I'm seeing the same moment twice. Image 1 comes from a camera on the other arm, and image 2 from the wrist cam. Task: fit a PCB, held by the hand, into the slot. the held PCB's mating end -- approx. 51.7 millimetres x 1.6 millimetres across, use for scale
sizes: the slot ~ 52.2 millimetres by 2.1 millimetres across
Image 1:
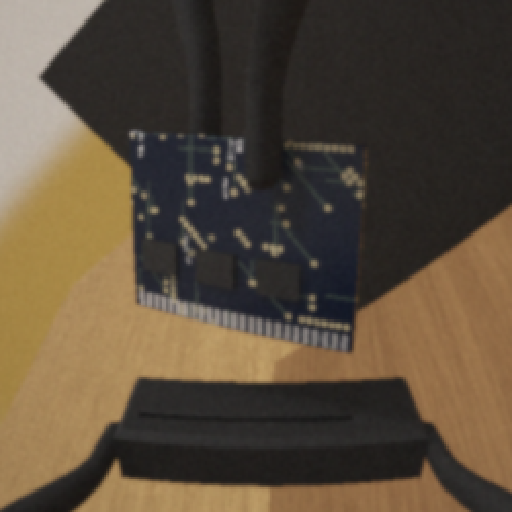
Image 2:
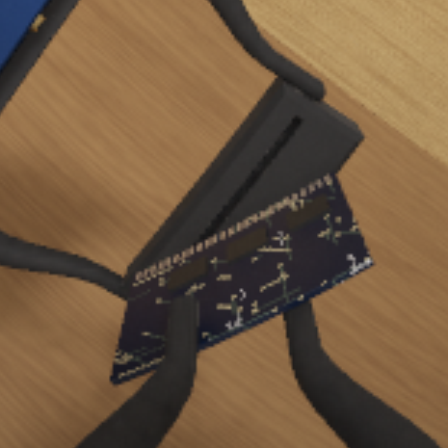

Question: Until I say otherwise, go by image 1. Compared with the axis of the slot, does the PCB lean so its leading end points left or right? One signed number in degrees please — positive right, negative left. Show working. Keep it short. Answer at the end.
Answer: Leading end at (235, 328)
30 mm back along its center line: (235, 191)
If it were straight, that would be at (231, 193)
The difference has a component of 3.6 px right
At about 5.1 px/mm, that's 3.6 / 5.1 = 0.7 mm
Its rear end leans asin(0.7 / 30) = 1° that way, so its leading end points left
Final answer: -1

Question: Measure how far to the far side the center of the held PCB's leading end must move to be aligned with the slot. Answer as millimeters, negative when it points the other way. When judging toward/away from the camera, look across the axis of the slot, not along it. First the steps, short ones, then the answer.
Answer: Image 1: leading end at (235, 328), slot at (246, 418)
Image 2: leading end at (233, 229), slot at (238, 196)
Let g be the gap along the axis, d the offset away from image 1's camera, and s the offset to the right in image 1
s ≈ -1.8 mm
In image 1 it looks 19.5 mm out along the axis: 0.76 g + 0.65 d + 0.01 s = 19.5
In image 2 it looks -1.0 mm across the axis (right is positive): 0.86 d - 0.51 s = -1.0
Solving: g = 27.6 mm, d = -2.2 mm
Final answer: 2.2

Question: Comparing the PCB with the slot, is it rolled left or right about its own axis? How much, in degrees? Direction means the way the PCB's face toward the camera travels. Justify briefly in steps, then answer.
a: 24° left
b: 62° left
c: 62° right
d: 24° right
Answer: Across its leading end, its midline runs from (140, 304) to (349, 351)
Matched to the slot, that would run from (120, 321) to (352, 329)
So it's rolled about 24° left
Final answer: a

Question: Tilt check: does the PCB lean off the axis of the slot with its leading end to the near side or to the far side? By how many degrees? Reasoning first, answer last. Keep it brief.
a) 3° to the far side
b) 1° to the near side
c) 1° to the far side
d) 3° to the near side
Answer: If it were straight, the PCB would be seen about 60° from end-on
It's seen about 63° from end-on
Its rear end leans 63 - 60 = 3° to the far side, so its leading end points to the near side
Final answer: d

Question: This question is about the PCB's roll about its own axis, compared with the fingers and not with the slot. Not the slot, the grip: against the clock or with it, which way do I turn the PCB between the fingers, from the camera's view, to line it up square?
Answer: with

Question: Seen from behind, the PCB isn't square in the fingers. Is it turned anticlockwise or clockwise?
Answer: anticlockwise

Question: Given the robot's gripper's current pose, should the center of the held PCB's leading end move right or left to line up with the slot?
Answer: Right

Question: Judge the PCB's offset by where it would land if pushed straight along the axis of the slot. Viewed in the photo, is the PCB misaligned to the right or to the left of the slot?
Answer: Left

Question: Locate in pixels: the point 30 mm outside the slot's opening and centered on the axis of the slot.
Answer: (243, 313)

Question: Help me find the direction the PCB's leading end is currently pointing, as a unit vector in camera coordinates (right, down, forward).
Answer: [-0.02, 0.99, 0.10]

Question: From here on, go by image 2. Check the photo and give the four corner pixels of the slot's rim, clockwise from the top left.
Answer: (295, 117), (302, 121), (184, 268), (178, 263)

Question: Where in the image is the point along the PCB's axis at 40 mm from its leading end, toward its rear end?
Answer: (238, 329)

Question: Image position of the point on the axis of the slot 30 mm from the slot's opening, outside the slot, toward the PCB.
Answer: (237, 244)

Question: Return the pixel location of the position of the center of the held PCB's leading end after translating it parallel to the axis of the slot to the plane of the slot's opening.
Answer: (235, 186)

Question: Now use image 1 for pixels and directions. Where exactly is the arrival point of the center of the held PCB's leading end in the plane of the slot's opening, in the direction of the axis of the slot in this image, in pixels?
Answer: (238, 424)

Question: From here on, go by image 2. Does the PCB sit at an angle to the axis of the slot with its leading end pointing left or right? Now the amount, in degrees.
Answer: Left, 2°

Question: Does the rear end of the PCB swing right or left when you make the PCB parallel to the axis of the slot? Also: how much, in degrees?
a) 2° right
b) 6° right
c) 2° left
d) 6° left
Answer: c
